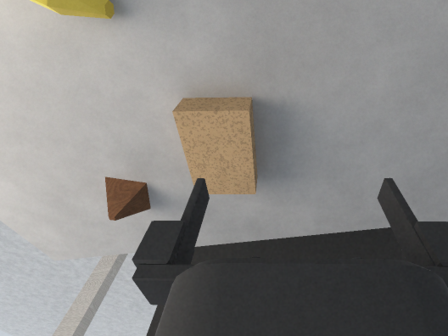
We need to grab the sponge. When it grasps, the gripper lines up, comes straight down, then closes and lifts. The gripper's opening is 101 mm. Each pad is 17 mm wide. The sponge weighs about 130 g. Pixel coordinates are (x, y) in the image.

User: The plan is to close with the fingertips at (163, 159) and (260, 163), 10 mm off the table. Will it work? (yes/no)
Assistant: yes
